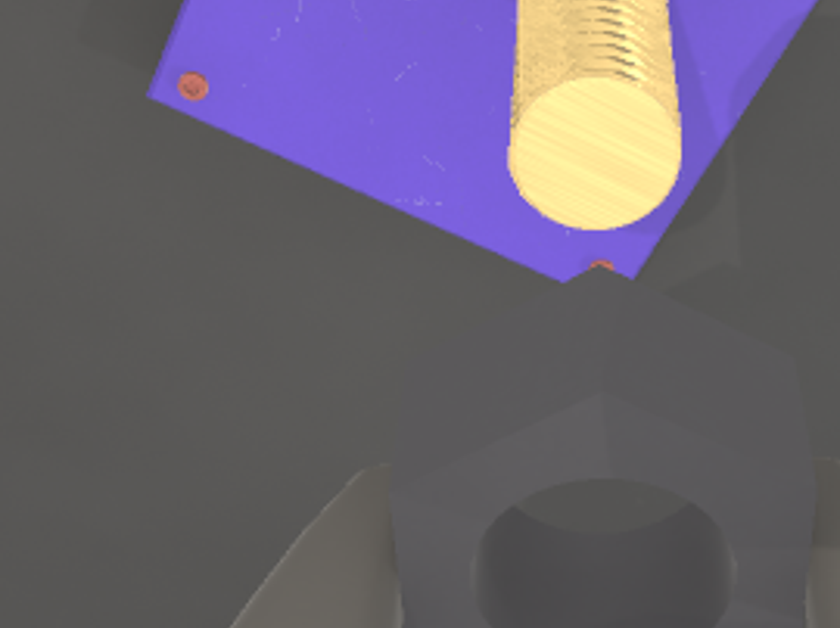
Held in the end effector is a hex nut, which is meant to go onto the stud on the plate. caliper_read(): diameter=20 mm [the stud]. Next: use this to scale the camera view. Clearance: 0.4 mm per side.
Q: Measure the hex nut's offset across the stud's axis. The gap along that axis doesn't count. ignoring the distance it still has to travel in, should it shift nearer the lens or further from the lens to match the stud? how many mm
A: further from the lens, 2 mm
